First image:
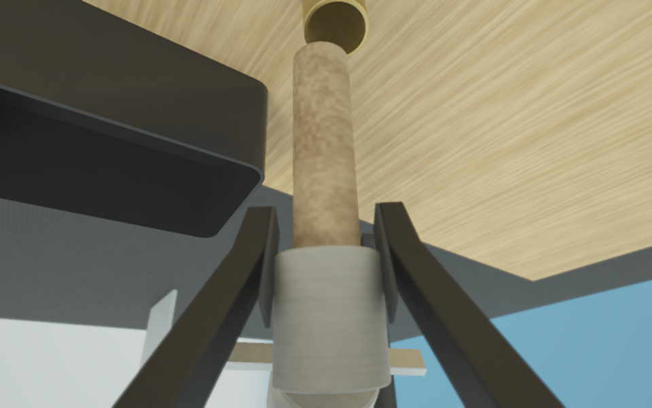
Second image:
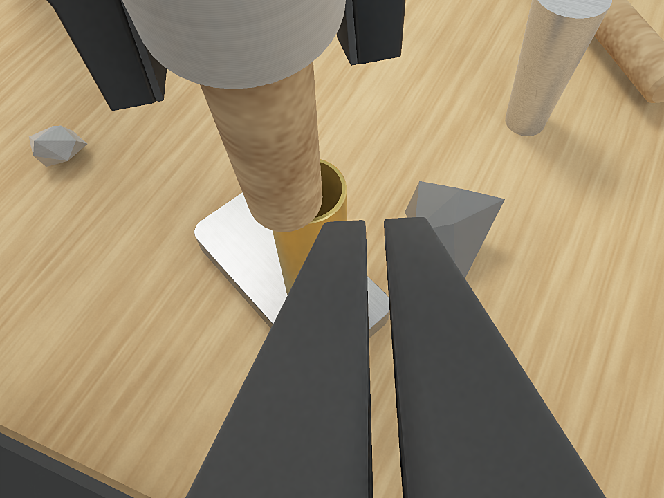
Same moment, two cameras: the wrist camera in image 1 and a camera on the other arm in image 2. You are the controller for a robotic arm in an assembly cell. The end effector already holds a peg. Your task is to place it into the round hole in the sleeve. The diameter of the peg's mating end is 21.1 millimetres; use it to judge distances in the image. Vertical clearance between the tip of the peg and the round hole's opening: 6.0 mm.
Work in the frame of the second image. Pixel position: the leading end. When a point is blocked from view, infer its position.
x=285, y=199
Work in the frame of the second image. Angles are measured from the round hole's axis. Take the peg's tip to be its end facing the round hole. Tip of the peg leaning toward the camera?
No
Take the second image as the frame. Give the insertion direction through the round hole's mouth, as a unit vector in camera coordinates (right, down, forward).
[0.03, 0.51, 0.86]
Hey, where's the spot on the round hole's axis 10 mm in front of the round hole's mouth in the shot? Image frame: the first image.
x=338, y=47
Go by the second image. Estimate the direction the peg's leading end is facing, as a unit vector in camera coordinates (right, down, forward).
[0.01, 0.32, 0.95]
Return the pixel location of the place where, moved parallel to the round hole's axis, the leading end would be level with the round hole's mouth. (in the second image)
x=287, y=211
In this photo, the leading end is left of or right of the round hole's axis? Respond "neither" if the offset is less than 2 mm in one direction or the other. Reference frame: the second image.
left
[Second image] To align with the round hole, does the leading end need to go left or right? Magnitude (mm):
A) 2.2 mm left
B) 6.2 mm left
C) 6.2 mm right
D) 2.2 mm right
C
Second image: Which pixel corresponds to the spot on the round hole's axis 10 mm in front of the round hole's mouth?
x=302, y=167
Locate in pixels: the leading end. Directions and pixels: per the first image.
x=320, y=58
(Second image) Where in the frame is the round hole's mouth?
x=305, y=188
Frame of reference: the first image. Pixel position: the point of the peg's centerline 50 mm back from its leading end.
x=324, y=179
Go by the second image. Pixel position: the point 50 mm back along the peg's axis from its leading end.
x=262, y=98
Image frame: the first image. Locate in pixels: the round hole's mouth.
x=336, y=31
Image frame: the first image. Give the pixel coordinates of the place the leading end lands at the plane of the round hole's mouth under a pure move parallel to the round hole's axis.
x=319, y=49
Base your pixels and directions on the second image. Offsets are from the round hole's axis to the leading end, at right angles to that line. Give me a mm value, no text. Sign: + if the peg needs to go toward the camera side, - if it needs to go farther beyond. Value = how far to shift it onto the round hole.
-7.4
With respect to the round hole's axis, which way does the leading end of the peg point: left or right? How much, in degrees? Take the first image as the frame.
right, 2.2°
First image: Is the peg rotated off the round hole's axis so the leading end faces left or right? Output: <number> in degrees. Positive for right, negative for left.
2.2
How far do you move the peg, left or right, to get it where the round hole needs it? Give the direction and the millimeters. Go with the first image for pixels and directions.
7.0 mm right
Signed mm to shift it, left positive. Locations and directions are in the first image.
-7.0 mm
